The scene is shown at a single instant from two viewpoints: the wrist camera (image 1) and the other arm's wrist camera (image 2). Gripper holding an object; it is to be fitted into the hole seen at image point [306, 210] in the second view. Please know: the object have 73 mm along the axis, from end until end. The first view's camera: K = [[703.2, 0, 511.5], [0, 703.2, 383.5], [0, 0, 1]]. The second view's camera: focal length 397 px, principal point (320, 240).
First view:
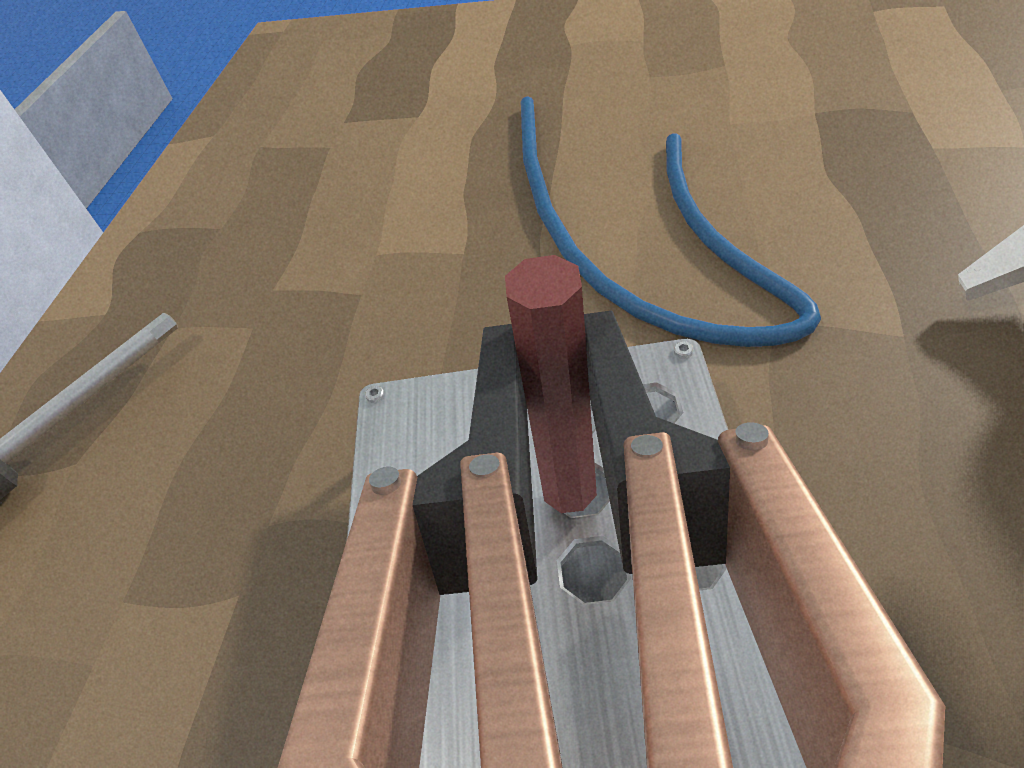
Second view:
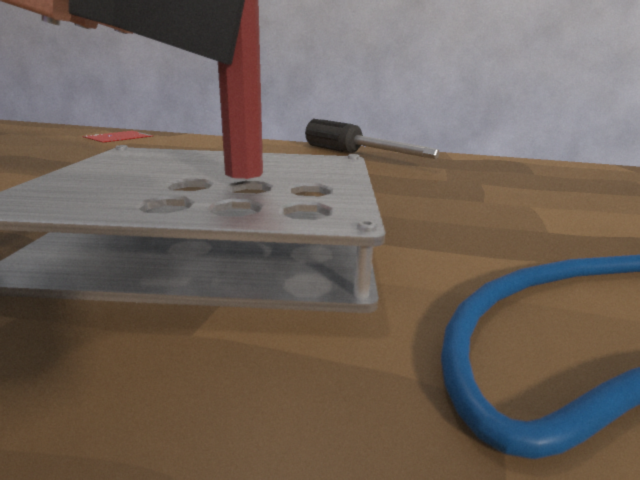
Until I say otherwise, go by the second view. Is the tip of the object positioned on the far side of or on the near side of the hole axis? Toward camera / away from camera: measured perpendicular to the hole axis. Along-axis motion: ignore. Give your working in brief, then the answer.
The second view: lower end at (244, 173), hole at (306, 210)
The first view: lower end at (569, 489), hole at (650, 407)
Let g be the gap along the axis, d the offset away from the second view's camera, and s the offset to the right in the second view
s ≈ -21.9 mm
In the second view it looks 13.6 mm out along the axis: 0.94 g + 0.34 d + 0.03 s = 13.6
In the first view it looks -20.2 mm across the axis (right is positive): -0.93 d - 0.36 s = -20.2
Solving: g = 4.2 mm, d = 30.2 mm
Final answer: far side
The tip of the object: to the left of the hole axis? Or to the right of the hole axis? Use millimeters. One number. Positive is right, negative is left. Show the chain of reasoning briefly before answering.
Lower end at (244, 173), hole at (306, 210)
Gap along the axis ≈ 4.4 mm
Pushed straight in, it lands at (244, 184)
Its miss has a component of 60.4 px left
Scale that way ≈ 2.76 px/mm
Offset = 60.4 / 2.76 = 21.9 mm
Final answer: -21.9
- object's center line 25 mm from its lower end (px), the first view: (562, 433)
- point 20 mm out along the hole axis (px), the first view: (651, 361)
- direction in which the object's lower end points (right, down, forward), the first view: [0.13, 0.63, 0.76]
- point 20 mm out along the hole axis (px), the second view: (307, 149)
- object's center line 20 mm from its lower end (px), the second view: (241, 120)
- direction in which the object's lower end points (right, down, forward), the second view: [-0.03, 0.91, 0.41]
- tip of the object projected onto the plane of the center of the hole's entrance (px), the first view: (570, 497)
